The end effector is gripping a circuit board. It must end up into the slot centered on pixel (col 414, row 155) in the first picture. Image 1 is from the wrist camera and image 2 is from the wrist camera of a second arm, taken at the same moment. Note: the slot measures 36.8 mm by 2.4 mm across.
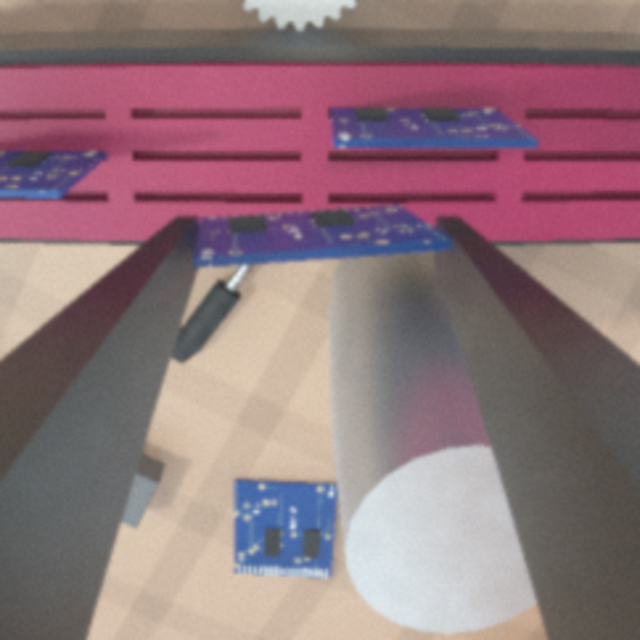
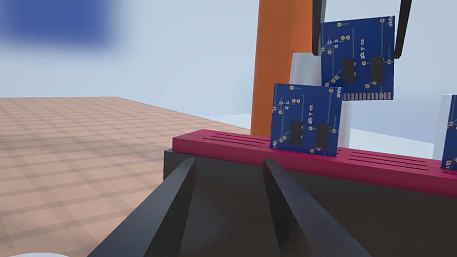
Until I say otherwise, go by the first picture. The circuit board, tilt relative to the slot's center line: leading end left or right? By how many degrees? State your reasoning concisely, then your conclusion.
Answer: Leading end at (300, 214)
30 mm back along its center line: (316, 240)
If it were straight, that would be at (297, 265)
The difference has a component of 19.5 px right
At about 6.66 px/mm, that's 19.5 / 6.66 = 2.9 mm
Its tail end leans asin(2.9 / 30) = 6° that way, so its leading end points left
=> 6° left
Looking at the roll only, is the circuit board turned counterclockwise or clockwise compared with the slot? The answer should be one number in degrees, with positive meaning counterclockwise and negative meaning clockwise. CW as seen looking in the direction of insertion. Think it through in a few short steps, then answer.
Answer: Across its leading end, its midline runs from (202, 221) to (397, 208)
Matched to the slot, that would run from (202, 216) to (397, 212)
So it's rolled about 3° counterclockwise
=> 3
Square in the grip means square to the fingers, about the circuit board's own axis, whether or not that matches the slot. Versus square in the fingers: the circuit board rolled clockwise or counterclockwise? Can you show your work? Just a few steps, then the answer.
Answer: Across its leading end, its midline runs from (202, 221) to (397, 208)
Square in the fingers, that would run from (202, 215) to (397, 213)
So it's rolled about 3° counterclockwise
=> Counterclockwise
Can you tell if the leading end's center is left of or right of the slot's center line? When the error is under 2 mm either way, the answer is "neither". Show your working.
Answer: Leading end at (300, 214), slot at (414, 155)
Gap along the axis ≈ 29.2 mm
Pushed straight in, it lands at (303, 180)
Its miss has a component of 111.0 px left
Scale that way ≈ 4.67 px/mm
Offset = 111.0 / 4.67 = 23.8 mm
=> Left
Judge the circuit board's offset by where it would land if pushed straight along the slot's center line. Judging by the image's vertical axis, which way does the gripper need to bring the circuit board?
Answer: Up
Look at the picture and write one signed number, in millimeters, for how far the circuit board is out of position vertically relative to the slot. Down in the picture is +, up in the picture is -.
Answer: +5.3 mm
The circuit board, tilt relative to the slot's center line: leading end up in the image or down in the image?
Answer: Down
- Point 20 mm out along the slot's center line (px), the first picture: (425, 175)
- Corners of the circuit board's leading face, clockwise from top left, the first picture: (201, 216), (397, 203), (398, 212), (202, 225)
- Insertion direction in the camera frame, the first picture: [0.00, -0.18, 0.98]
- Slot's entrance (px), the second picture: (305, 149)
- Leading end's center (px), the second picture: (356, 100)
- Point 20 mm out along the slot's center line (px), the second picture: (308, 113)
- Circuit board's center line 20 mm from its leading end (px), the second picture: (356, 62)
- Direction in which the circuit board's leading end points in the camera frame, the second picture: [0.09, 0.97, 0.24]
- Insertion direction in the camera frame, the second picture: [-0.05, 0.98, 0.17]
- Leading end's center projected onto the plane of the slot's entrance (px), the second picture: (350, 153)
